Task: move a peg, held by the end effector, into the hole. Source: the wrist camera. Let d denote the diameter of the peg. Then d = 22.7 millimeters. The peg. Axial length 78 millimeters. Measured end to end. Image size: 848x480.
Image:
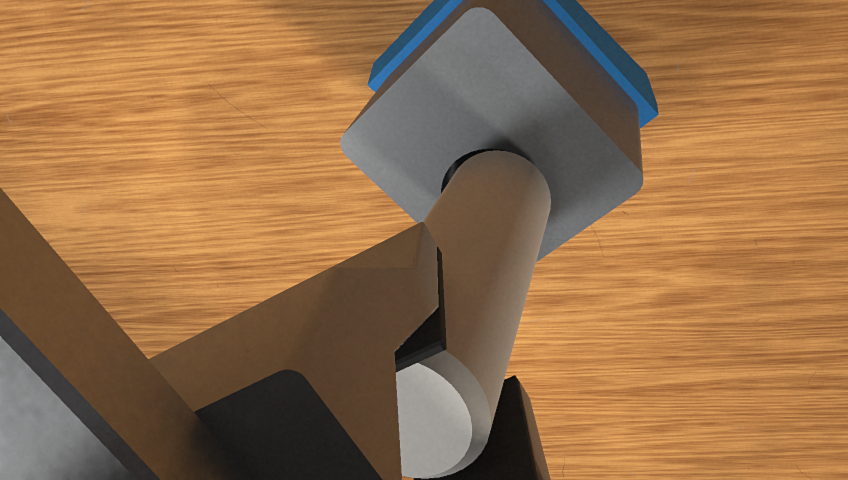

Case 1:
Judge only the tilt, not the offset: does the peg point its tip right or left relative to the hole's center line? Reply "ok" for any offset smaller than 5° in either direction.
ok
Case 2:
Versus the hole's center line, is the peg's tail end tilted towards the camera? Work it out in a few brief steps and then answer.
If it were straight, the peg would be seen about 30° from end-on
It's seen about 23° from end-on
Its tail end leans 30 - 23 = 7° towards the camera, so its tip points away from the camera
So: yes
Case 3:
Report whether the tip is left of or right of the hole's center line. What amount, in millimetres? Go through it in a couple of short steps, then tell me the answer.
Tip at (500, 196), hole at (493, 197)
Gap along the axis ≈ 1.4 mm
Pushed straight in, it lands at (501, 194)
Its miss has a component of 6.8 px right
Scale that way ≈ 4.48 px/mm
Offset = 6.8 / 4.48 = 1.5 mm
So: right, 1.5 mm
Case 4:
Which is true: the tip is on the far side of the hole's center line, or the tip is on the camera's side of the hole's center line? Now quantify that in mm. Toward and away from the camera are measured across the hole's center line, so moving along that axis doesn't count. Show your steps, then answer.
Tip at (500, 196), hole at (493, 197)
Gap along the axis ≈ 1.4 mm
Pushed straight in, it lands at (501, 194)
Its miss has a component of 5.2 px towards the camera
Scale that way ≈ 3.9 px/mm
Offset = 5.2 / 3.9 = 1.3 mm
So: camera's side, 1.3 mm
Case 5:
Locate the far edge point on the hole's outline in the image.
(480, 239)
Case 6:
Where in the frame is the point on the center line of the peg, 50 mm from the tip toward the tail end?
(449, 309)
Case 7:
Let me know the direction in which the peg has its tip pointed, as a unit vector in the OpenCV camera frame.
[0.26, -0.41, 0.87]
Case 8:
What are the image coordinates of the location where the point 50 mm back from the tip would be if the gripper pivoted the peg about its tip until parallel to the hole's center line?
(459, 341)
